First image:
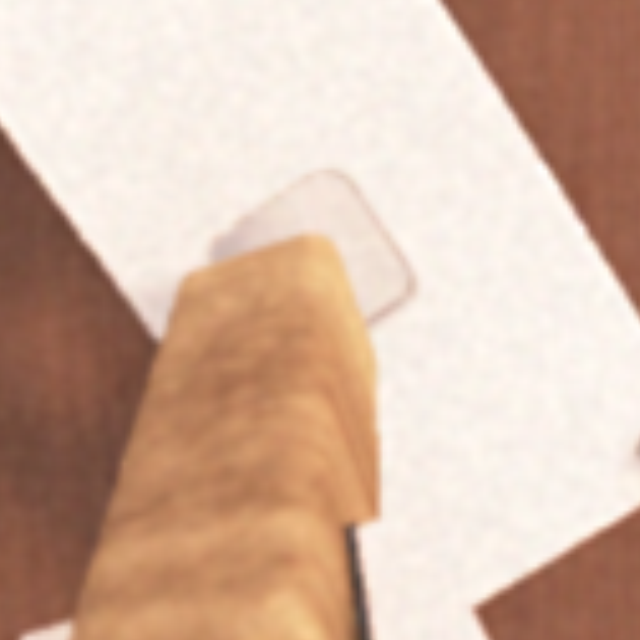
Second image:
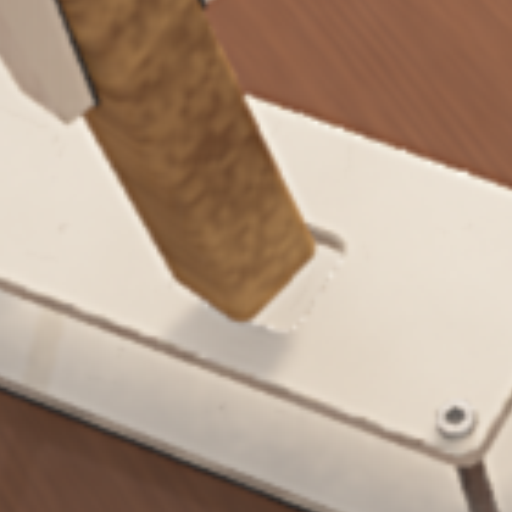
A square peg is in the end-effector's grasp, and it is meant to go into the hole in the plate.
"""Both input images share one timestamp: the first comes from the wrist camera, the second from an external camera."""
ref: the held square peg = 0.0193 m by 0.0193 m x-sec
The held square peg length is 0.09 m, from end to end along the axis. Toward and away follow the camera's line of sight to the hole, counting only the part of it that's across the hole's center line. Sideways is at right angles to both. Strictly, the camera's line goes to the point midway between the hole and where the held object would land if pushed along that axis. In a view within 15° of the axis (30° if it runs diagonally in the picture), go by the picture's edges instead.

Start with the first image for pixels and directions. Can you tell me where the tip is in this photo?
(277, 328)

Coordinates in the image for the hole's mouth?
(310, 275)

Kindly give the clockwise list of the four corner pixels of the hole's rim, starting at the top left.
(196, 254), (333, 164), (423, 296), (287, 382)

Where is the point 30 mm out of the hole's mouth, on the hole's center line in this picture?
(322, 367)

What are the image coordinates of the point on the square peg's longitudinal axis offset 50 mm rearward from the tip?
(252, 522)

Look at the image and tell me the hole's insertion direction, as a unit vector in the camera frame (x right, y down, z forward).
[-0.01, -0.32, 0.95]

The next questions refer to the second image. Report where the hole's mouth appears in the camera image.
(270, 268)

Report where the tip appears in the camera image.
(243, 259)

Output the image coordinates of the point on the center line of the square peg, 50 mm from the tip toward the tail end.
(153, 86)

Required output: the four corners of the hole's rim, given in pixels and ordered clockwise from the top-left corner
(250, 206), (348, 242), (291, 332), (191, 294)

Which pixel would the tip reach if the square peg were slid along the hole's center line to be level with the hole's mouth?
(256, 292)

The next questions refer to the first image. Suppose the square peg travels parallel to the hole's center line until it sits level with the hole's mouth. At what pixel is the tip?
(275, 299)

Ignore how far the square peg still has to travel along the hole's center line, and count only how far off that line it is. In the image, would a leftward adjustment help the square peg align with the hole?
No

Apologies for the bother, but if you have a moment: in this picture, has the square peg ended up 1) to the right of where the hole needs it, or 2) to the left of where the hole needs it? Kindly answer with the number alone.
2

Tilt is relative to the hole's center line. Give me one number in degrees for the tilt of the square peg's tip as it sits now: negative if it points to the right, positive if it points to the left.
-4°

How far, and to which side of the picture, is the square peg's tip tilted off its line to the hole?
4° to the right

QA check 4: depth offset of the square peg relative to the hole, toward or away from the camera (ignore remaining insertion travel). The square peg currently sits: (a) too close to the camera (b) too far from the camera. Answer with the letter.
b

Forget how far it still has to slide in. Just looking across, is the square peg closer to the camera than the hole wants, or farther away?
farther away

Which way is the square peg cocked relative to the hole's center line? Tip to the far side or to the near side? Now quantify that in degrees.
far side, 1°

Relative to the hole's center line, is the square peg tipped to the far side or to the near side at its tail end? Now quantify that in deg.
near side, 1°

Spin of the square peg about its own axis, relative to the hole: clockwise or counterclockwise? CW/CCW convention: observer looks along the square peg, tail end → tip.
clockwise

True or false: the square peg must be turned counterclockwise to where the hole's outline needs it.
True
